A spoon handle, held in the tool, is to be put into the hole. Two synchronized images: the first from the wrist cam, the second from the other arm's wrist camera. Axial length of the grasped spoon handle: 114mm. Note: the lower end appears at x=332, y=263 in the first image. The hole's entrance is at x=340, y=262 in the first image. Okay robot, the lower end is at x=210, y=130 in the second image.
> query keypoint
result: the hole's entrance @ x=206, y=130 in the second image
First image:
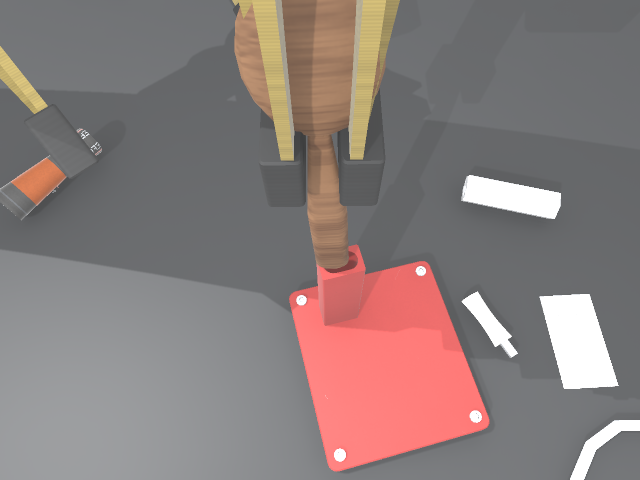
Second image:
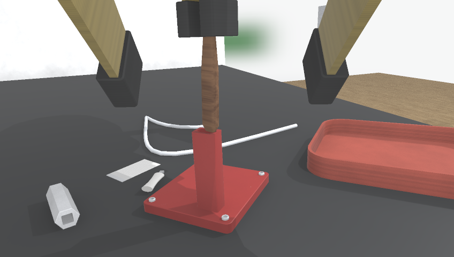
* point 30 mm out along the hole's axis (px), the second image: x=203, y=83

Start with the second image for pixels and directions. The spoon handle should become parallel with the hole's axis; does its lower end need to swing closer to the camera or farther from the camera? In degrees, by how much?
1.5° closer

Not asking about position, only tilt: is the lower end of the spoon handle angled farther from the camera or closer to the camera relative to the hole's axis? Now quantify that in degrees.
1.5° farther
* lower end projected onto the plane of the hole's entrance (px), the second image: x=210, y=131
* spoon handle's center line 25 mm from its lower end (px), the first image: x=329, y=231

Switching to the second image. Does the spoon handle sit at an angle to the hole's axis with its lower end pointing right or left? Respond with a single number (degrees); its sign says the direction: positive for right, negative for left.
-2.3

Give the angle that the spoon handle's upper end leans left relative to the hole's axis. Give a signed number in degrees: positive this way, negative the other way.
-2.3
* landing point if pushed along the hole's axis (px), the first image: x=332, y=263
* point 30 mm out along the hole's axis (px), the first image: x=342, y=221
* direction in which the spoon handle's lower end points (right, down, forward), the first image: [0.05, 0.44, 0.89]

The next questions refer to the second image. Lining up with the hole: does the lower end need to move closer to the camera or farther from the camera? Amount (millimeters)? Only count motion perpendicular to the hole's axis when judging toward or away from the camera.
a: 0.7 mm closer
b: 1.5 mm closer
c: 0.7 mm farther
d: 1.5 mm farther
d

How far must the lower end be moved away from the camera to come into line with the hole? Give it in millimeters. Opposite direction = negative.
+1.5
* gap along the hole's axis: 0.3 mm

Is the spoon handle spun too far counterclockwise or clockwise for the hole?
Clockwise

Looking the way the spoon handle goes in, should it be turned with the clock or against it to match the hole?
Against it

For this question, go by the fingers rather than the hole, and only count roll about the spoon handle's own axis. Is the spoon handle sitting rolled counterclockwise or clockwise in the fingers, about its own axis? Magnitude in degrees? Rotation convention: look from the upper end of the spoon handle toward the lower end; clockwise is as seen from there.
0.8° counterclockwise

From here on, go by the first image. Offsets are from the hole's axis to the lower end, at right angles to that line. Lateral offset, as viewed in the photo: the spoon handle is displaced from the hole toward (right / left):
Left
